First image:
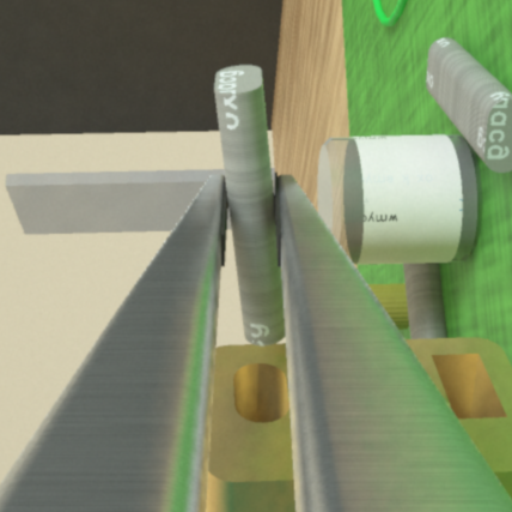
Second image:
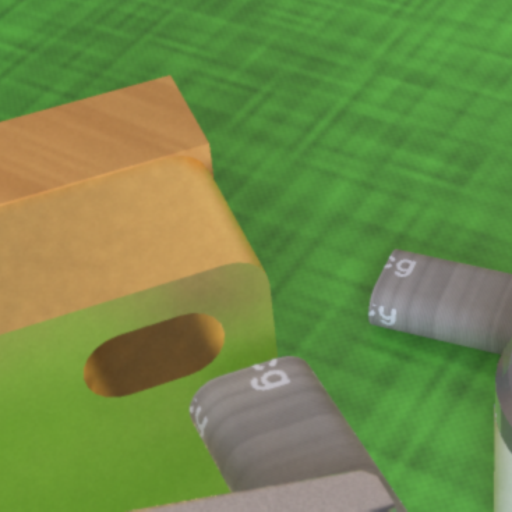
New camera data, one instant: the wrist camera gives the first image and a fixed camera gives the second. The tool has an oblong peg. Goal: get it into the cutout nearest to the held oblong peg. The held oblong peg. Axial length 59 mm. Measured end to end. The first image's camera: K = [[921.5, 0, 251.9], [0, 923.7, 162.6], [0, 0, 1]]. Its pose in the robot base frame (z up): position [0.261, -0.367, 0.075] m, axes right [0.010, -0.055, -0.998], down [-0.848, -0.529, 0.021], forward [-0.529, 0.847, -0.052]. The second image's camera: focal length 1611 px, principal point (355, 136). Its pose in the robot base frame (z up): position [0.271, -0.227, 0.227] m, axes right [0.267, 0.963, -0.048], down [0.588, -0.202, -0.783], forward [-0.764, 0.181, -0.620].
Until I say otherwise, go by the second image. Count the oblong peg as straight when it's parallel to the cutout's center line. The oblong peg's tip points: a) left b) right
a
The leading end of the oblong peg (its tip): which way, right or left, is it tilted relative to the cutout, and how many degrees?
Left, 3°
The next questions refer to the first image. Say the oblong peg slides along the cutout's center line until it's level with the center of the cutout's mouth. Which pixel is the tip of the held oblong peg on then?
(264, 363)
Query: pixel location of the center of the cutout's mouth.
(260, 391)
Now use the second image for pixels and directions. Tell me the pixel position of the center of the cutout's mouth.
(154, 355)
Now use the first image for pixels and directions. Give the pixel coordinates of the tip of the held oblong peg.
(265, 322)
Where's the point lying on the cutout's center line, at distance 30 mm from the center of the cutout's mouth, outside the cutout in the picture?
(261, 276)
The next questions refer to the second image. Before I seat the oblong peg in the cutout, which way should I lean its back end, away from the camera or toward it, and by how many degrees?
Away from the camera, by 5 degrees.
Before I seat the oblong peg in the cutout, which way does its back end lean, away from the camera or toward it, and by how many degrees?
Toward the camera, by 5 degrees.
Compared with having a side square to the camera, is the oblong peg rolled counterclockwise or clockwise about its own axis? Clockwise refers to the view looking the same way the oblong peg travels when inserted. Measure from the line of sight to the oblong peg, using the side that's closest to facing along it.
Clockwise
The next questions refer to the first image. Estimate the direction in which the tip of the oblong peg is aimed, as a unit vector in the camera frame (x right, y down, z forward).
[0.10, 0.92, 0.39]
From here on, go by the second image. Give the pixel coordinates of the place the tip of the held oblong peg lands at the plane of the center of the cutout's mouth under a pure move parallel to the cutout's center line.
(225, 340)
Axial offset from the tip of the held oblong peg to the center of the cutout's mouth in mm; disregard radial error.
11.2 mm
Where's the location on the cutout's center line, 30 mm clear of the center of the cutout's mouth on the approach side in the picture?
(224, 510)
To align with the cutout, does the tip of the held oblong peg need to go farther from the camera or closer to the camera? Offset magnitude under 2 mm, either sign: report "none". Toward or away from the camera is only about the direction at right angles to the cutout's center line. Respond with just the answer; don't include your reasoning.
Closer
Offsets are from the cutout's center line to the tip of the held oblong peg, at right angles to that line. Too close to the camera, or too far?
Too far.
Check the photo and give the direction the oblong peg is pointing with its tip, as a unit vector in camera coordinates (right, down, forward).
[-0.41, -0.47, 0.78]
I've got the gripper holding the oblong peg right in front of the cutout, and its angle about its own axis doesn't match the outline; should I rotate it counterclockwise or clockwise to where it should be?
Rotate it 3° counterclockwise.
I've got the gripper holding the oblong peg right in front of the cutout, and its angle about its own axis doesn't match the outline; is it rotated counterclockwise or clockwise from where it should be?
It's rotated 3° clockwise from where it should be.
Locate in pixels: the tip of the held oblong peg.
(251, 393)
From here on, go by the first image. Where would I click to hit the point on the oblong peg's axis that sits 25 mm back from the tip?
(254, 225)
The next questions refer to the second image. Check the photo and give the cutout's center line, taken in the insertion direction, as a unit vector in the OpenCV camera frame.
[-0.38, -0.56, 0.74]
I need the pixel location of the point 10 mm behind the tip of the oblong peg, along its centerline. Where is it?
(278, 438)
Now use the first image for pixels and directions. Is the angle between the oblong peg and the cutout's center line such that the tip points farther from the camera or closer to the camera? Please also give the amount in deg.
2 deg closer
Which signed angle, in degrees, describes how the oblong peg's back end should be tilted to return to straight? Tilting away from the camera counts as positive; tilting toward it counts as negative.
-2°
